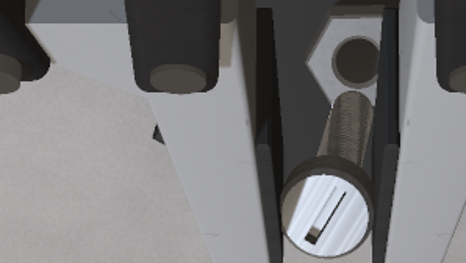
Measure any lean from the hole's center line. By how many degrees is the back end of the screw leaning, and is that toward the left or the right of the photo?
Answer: 5.6°, toward the left.
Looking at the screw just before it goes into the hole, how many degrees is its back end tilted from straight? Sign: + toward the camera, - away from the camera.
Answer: +2.0°
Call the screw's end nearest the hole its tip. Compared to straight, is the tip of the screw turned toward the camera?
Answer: No
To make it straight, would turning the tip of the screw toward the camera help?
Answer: Yes
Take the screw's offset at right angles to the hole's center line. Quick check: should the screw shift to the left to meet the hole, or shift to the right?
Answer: It should shift to the right.
